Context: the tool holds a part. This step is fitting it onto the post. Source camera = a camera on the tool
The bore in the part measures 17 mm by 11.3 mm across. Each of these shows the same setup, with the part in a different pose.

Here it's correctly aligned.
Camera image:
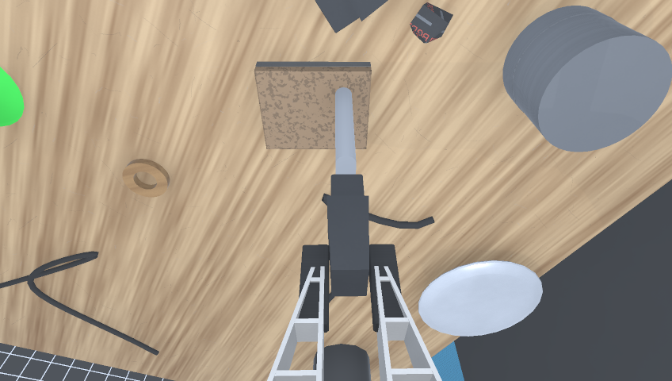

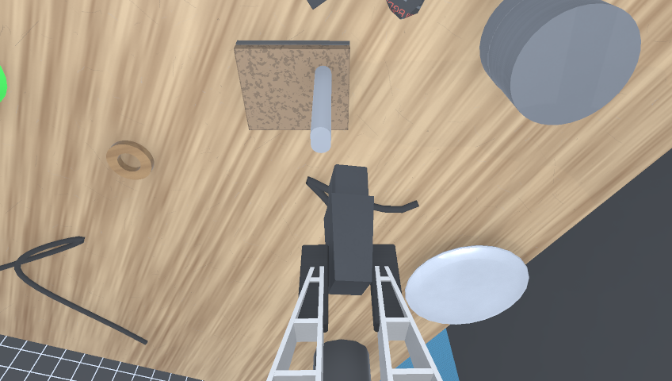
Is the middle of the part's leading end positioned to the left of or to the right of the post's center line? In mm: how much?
Right, 12 mm
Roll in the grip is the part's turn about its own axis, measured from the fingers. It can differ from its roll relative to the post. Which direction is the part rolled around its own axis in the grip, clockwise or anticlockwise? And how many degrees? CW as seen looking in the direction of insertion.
Clockwise, 9 degrees
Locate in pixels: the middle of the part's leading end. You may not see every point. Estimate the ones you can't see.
(347, 177)
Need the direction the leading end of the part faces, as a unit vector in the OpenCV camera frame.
[-0.01, -0.86, 0.52]

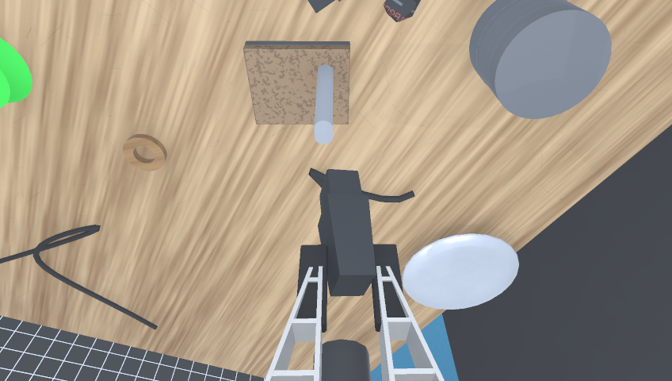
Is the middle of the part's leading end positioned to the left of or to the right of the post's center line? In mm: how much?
Right, 7 mm
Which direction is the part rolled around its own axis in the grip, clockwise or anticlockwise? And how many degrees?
Clockwise, 12 degrees
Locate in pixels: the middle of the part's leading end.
(338, 183)
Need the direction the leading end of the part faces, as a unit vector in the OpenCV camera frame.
[-0.12, -0.78, 0.62]

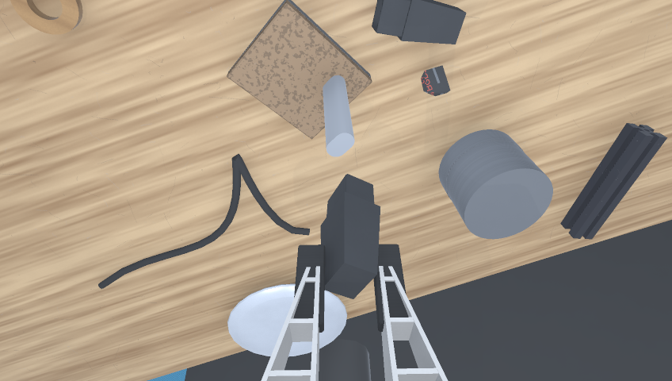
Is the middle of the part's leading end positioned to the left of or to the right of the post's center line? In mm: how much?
Right, 2 mm
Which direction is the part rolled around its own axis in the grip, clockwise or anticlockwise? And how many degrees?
Clockwise, 27 degrees
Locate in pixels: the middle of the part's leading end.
(350, 193)
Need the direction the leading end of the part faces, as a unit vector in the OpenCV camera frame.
[0.02, -0.65, 0.76]

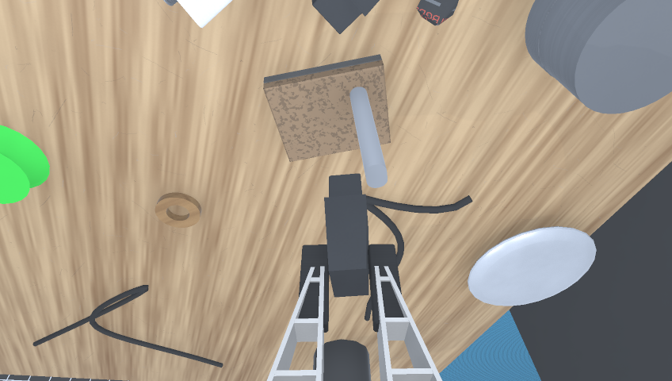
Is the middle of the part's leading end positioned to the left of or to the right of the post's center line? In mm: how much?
Left, 15 mm
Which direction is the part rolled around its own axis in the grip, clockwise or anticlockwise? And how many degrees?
Anticlockwise, 6 degrees
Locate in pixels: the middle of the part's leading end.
(346, 189)
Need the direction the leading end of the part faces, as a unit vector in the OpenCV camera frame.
[-0.02, -0.69, 0.72]

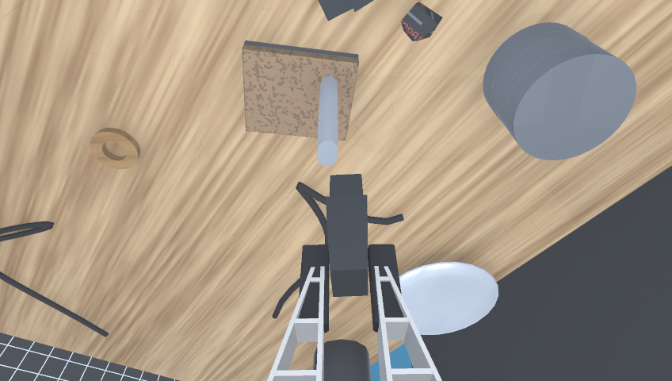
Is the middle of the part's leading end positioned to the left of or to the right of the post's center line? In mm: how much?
Right, 9 mm
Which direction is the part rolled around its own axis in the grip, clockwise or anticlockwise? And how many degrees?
Anticlockwise, 3 degrees
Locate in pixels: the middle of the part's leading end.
(346, 189)
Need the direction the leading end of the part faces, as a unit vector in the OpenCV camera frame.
[-0.02, -0.69, 0.72]

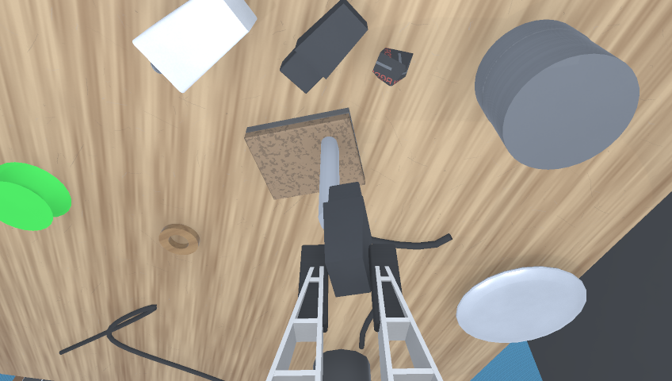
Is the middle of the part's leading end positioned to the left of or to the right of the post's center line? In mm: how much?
Right, 9 mm
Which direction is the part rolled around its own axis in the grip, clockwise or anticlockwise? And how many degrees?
Anticlockwise, 12 degrees
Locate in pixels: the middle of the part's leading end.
(347, 201)
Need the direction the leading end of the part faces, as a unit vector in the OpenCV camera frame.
[0.00, -0.54, 0.84]

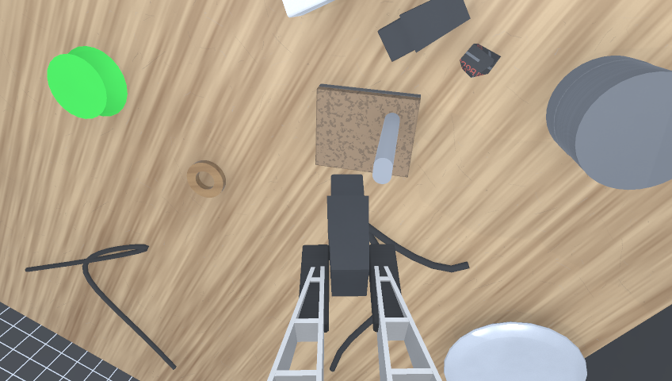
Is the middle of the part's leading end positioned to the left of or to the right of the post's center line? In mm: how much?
Left, 15 mm
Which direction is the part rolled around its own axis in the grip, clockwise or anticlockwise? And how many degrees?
0 degrees
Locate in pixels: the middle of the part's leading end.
(346, 189)
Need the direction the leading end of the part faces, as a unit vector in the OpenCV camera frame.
[-0.02, -0.69, 0.72]
